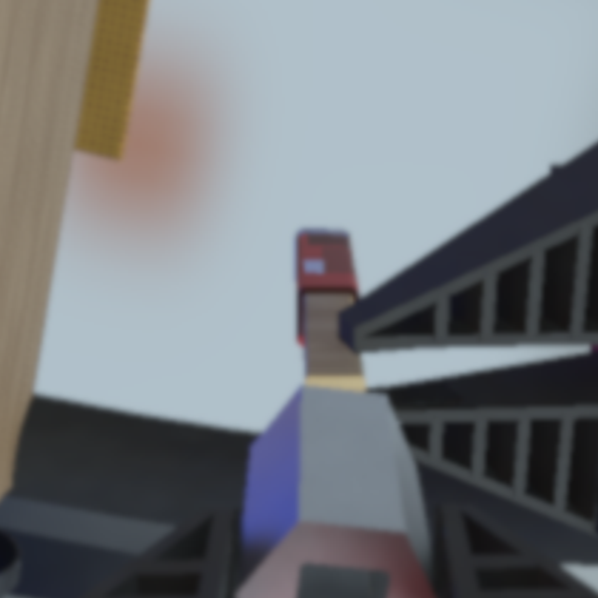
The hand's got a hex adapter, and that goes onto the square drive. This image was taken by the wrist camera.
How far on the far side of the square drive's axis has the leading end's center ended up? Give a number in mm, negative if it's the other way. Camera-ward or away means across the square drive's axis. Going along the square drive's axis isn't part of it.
-3.0

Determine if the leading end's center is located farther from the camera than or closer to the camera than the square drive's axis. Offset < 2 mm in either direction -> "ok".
closer

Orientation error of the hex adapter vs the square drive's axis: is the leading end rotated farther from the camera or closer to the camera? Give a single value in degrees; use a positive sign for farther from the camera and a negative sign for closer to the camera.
-1

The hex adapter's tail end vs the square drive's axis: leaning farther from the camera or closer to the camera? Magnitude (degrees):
1° farther

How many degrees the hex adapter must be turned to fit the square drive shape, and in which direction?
7° counterclockwise

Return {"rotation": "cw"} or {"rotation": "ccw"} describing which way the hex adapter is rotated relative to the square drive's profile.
{"rotation": "cw"}
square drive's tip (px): (335,404)
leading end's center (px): (333,455)
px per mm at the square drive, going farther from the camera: 5.9
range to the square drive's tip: 19.8 cm
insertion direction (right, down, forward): [-0.08, -0.42, 0.90]
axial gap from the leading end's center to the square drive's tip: 28.0 mm
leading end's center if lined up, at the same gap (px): (341,474)
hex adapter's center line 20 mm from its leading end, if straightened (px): (338,517)
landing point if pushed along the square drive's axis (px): (328,387)
